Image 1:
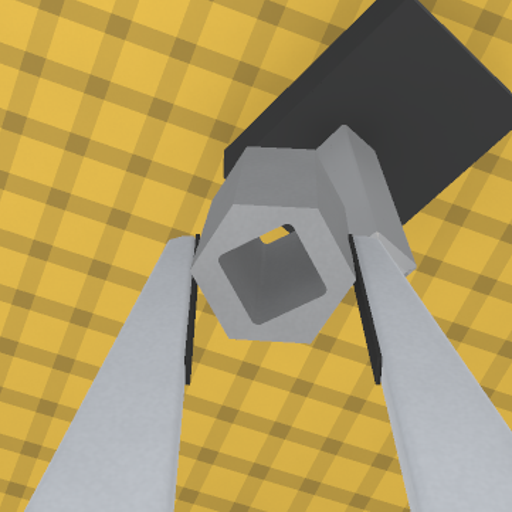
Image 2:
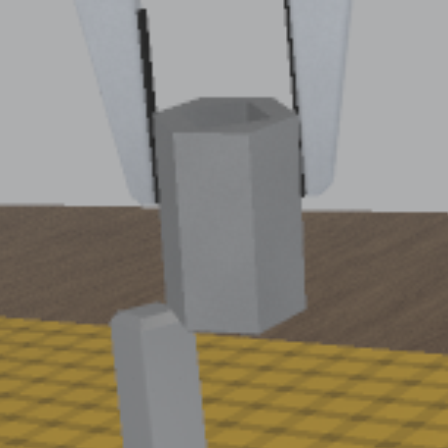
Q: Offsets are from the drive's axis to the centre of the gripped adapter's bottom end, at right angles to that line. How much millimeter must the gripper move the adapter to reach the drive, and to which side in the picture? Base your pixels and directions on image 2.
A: 16 mm to the left
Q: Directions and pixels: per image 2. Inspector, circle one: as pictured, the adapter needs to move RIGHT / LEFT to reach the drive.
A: Left
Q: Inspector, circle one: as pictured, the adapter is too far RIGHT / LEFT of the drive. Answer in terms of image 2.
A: Right
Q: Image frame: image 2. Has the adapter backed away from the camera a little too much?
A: No
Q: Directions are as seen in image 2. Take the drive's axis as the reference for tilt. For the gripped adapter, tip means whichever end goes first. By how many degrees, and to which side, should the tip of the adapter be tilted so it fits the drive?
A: 2° to the right
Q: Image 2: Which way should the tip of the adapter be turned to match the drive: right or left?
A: Right
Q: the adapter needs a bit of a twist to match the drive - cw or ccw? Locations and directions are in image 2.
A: ccw
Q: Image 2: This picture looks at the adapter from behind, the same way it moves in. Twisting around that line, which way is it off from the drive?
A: Clockwise.
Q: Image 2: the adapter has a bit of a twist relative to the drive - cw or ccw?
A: cw
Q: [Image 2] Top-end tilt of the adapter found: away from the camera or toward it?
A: The top end is tilted 10° toward the camera.
